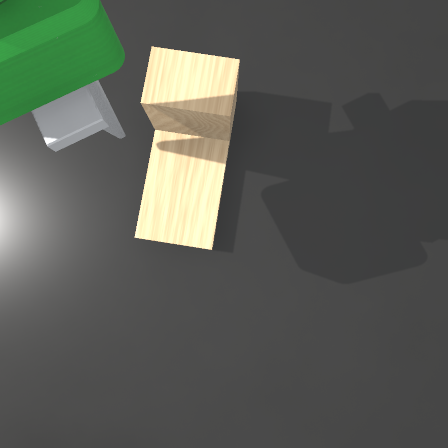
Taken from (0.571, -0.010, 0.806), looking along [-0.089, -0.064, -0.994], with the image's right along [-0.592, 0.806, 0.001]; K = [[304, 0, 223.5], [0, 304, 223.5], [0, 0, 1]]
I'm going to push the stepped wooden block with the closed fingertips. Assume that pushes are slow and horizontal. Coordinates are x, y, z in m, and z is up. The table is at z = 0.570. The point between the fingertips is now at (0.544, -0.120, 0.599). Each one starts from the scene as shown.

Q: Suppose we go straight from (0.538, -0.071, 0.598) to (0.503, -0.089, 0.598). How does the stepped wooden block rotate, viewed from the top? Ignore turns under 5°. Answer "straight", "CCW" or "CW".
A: straight

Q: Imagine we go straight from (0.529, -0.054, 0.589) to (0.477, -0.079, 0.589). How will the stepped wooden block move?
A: It slides, and turns counterclockwise by about 35° (seen from above).

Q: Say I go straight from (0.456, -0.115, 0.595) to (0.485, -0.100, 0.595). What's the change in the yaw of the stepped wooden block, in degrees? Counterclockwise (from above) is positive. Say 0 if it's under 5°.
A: 0

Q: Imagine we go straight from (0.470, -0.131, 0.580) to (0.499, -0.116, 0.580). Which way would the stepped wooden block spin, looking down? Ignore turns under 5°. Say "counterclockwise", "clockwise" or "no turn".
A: counterclockwise

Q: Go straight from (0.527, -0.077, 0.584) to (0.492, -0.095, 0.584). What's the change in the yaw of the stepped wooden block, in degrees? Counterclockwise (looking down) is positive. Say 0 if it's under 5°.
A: 0

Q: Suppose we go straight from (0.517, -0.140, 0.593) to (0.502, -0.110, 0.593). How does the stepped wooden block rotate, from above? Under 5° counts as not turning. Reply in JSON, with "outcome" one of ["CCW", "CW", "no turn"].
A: {"outcome": "CW"}

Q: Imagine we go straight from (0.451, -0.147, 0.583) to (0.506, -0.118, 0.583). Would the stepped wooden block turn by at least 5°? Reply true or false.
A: true
